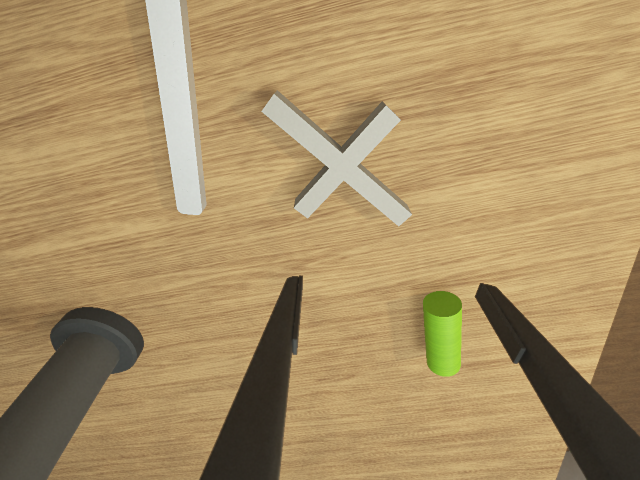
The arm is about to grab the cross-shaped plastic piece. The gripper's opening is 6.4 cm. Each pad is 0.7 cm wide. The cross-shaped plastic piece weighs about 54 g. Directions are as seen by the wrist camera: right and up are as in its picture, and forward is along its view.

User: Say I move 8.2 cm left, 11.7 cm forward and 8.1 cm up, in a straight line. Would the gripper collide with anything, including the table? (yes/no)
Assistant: no

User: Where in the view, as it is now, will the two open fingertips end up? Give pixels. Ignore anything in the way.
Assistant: (198, 149) and (286, 153)

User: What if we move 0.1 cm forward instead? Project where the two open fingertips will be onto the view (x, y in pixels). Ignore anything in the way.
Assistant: (303, 281) and (475, 289)

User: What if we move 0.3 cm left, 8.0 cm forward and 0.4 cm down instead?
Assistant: (305, 272) and (409, 276)
